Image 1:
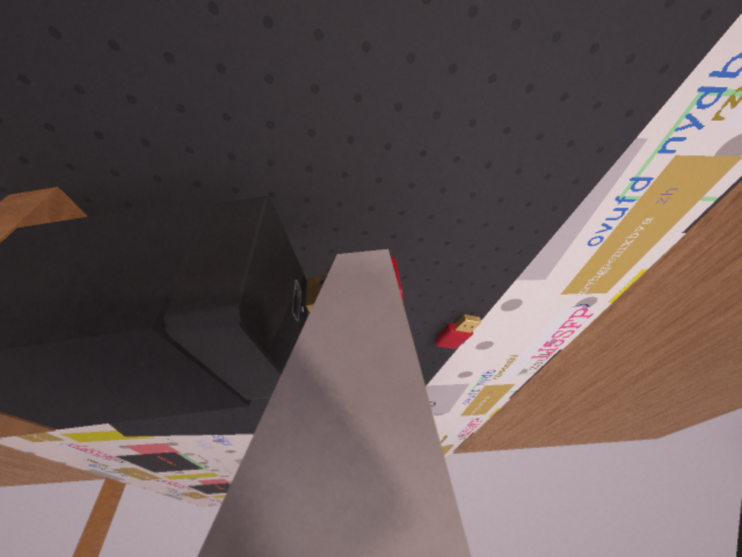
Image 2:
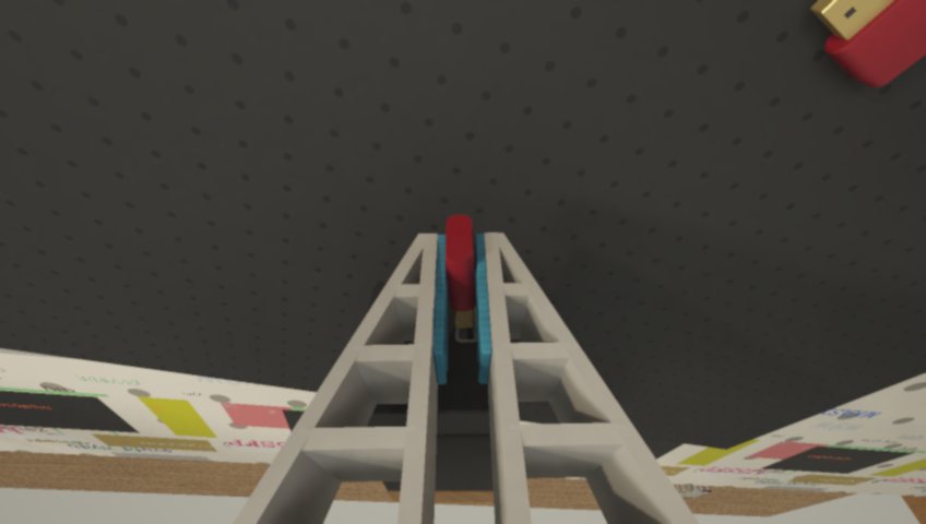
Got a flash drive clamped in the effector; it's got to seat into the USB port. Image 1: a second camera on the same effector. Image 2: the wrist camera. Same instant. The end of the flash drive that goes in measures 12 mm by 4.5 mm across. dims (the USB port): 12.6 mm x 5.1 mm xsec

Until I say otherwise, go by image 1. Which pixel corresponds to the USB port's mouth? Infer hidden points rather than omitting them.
(296, 300)

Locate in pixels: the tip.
(308, 295)

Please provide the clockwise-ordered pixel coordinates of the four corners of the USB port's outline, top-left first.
(296, 281), (300, 290), (297, 319), (292, 311)

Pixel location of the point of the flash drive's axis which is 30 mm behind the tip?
(395, 279)

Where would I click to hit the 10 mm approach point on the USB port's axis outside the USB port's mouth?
(325, 296)

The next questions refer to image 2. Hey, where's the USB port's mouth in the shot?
(466, 321)

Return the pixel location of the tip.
(464, 311)

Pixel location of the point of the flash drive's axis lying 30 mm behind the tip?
(459, 240)

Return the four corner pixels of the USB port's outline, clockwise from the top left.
(458, 305), (474, 305), (475, 339), (458, 339)

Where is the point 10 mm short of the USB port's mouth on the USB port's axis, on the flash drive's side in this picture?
(467, 302)

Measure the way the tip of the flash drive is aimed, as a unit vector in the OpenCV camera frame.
[0.04, 0.70, 0.71]

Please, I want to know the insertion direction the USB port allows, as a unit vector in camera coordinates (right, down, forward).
[0.00, 0.69, 0.72]

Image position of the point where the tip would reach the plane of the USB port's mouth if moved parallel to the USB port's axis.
(464, 319)

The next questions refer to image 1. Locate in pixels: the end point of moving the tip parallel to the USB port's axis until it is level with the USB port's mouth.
(296, 296)

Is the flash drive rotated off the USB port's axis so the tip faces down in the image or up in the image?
Down

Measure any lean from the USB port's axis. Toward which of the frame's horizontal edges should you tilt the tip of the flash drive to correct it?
Toward the top edge
